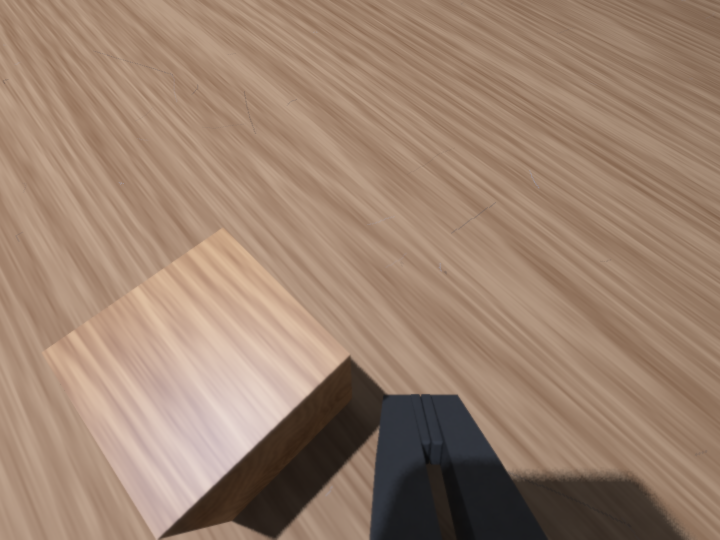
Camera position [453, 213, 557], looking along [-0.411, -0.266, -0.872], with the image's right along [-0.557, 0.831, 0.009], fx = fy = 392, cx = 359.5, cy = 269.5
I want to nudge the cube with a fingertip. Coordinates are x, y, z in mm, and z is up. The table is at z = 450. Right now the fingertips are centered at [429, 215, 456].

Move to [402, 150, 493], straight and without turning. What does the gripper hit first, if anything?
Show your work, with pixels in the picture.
Path of the gripper's tip: [419, 403] to [258, 117]
Height above the table: 6 mm to 43 mm
After 13 mm, a finger hits the cube at [349, 374].
Answer: The cube

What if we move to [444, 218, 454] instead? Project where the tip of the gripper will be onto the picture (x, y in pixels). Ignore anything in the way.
[398, 466]

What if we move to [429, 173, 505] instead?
[238, 199]
